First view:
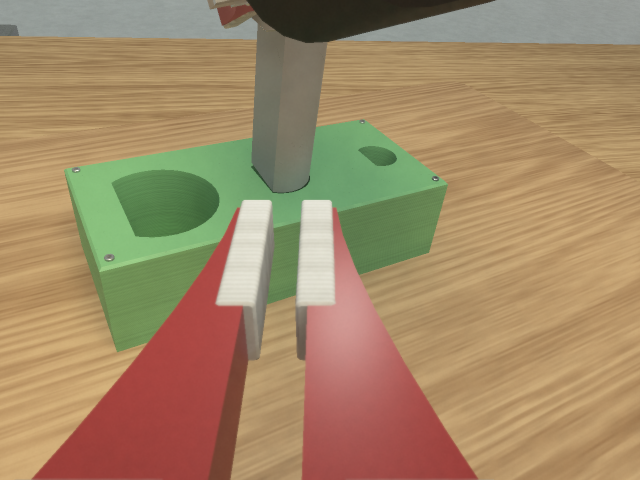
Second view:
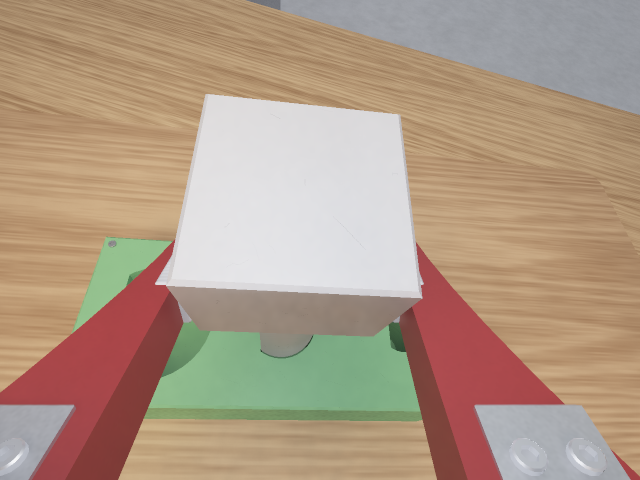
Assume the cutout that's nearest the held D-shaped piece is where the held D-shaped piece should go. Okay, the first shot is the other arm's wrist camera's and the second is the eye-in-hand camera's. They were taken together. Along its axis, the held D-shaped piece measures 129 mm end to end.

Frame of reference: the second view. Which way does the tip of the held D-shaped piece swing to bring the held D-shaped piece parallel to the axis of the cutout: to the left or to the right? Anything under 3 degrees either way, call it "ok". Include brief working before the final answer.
Tip at [282, 323]
50 mm back along its center line: [286, 294]
If it were straight, that would be at [288, 284]
The difference has a component of 0.1 px to the left
At about 2.43 px/mm, that's 0.1 / 2.43 = 0.0 mm
Its top leans asin(0.0 / 50) = 0° that way
=> ok
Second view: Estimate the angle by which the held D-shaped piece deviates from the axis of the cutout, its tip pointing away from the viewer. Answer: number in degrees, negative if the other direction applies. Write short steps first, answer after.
If it were straight, the held D-shaped piece would be seen about 19° from end-on
It's seen about 13° from end-on
Its top leans 19 - 13 = 6° toward the viewer, so its tip points away from the viewer
=> 6
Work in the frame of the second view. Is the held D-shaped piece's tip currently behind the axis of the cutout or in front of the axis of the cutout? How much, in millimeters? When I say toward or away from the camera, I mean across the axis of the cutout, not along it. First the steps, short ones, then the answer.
The second view: tip at [282, 323], cutout at [282, 324]
The first view: tip at [278, 173], cutout at [278, 175]
Let g be the gap along the axis, d the offset away from the second view's camera, and s the offset to the right in the second view
s ≈ -0.1 mm
In the second view it looks 0.8 mm out along the axis: 0.31 g + 0.95 d = 0.8
In the first view it looks 1.5 mm out along the axis: 0.86 g + 0.48 d + 0.19 s = 1.5
Solving: g = 1.6 mm, d = 0.3 mm
=> Behind, 0.3 mm
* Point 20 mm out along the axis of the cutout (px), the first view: [279, 143]
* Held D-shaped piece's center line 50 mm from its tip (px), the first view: [285, 89]
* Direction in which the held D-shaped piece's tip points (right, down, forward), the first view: [-0.13, 0.73, 0.67]
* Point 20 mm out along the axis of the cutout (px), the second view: [284, 311]
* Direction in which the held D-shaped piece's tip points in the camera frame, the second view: [-0.13, 0.44, 0.89]
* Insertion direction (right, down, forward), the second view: [-0.14, 0.52, 0.84]
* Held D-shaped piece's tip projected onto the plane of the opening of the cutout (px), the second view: [281, 324]
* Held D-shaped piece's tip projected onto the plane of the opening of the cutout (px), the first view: [277, 175]
